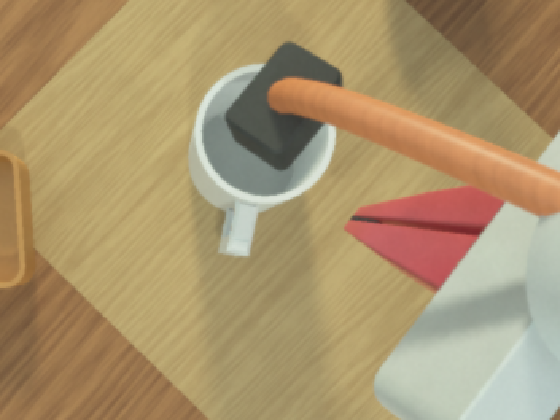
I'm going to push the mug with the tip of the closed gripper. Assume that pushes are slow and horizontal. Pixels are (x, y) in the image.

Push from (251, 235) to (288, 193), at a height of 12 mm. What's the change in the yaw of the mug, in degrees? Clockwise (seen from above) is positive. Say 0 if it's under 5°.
-7
